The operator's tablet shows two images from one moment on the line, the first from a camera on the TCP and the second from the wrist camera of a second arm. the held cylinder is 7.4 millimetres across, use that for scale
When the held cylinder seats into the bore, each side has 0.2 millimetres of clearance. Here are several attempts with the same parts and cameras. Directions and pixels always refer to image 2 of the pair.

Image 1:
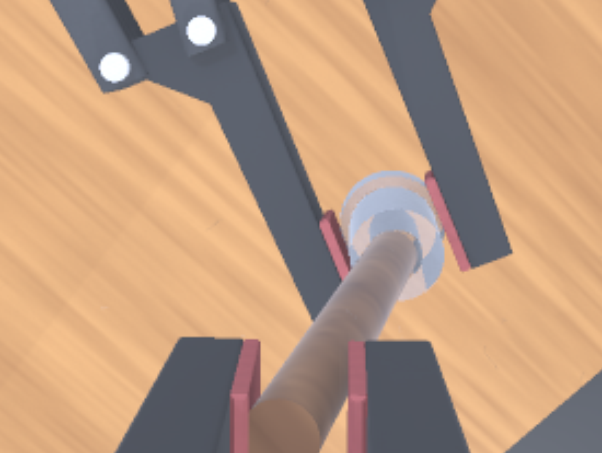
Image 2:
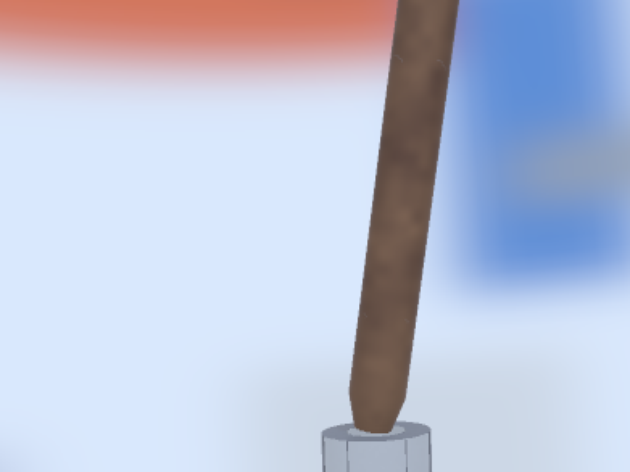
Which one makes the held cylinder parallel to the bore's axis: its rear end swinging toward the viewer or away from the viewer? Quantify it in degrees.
Away, 5.5°
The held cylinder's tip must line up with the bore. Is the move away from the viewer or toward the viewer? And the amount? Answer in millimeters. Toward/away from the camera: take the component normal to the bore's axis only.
Away, 1.2 mm
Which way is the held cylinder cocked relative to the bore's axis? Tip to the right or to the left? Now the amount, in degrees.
Left, 9.0°
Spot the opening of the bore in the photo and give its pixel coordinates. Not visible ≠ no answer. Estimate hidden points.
(376, 430)

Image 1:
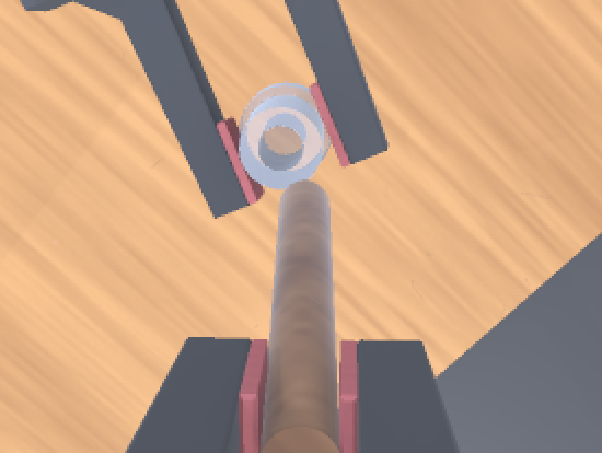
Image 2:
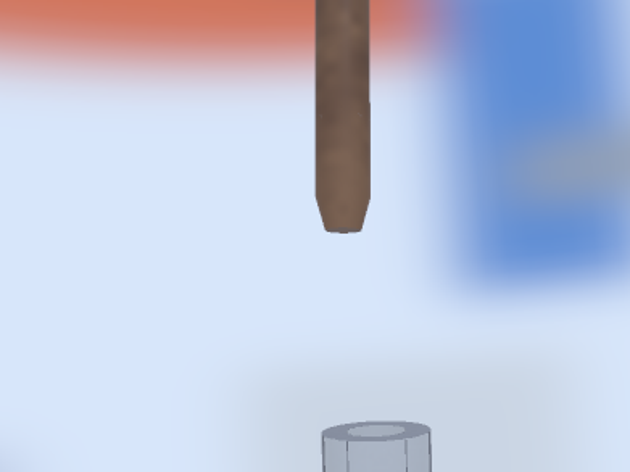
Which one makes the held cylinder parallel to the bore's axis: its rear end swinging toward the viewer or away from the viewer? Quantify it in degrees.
Toward, 6.9°
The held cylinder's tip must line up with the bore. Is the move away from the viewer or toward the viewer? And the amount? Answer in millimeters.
Toward, 4.3 mm
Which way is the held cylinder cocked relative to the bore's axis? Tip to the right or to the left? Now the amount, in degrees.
Left, 1.6°
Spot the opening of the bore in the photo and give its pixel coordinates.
(376, 430)

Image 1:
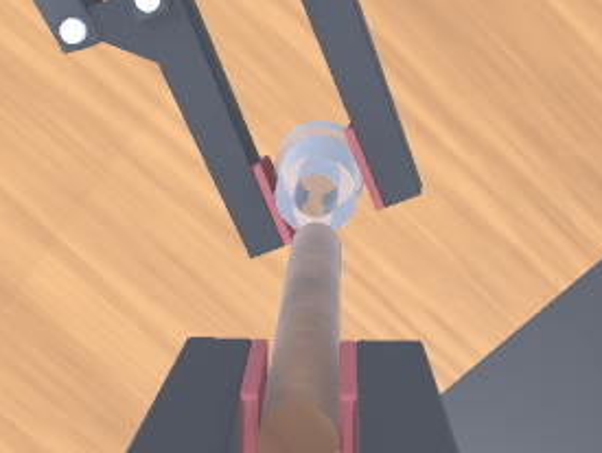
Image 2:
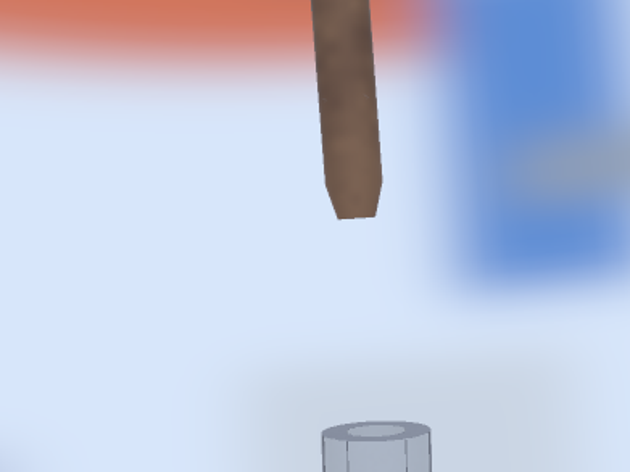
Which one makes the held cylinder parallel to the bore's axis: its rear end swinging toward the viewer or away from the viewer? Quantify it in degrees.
Away, 2.0°
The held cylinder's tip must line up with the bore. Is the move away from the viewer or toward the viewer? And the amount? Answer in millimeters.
0.0 mm
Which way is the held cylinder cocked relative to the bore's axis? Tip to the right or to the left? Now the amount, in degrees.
Right, 2.4°
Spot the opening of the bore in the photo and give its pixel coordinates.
(376, 430)

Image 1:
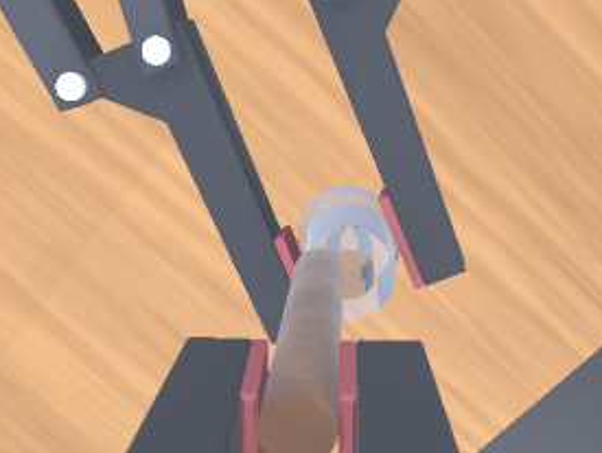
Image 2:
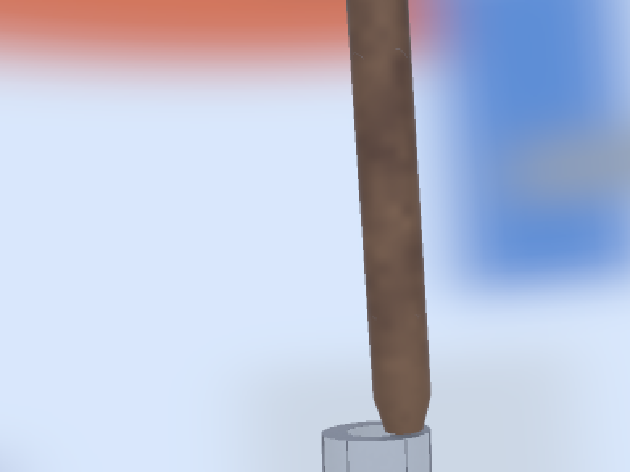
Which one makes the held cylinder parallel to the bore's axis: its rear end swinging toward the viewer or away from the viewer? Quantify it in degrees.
Away, 4.9°
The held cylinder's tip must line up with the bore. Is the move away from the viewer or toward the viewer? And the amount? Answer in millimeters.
Away, 3.0 mm
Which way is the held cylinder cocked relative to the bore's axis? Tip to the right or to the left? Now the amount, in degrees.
Right, 1.9°
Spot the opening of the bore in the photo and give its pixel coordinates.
(376, 430)

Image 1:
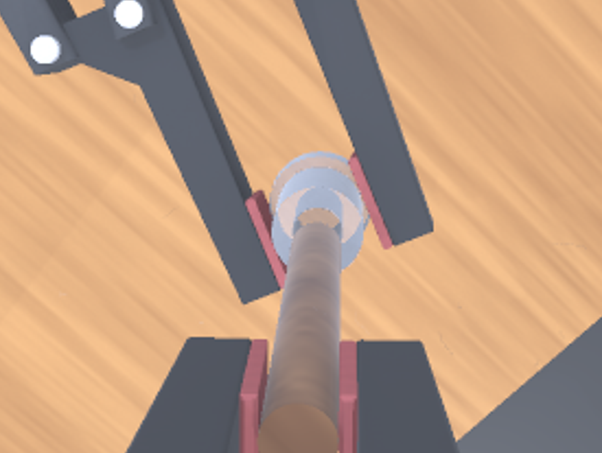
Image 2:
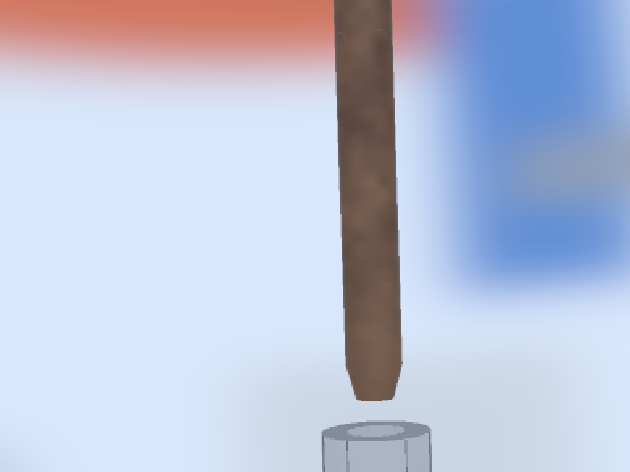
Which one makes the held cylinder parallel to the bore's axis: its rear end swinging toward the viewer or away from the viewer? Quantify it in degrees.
0.0°
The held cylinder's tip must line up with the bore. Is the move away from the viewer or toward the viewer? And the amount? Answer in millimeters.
0.0 mm
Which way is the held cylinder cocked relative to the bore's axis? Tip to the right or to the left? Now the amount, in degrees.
0.0°
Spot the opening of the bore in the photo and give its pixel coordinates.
(376, 430)
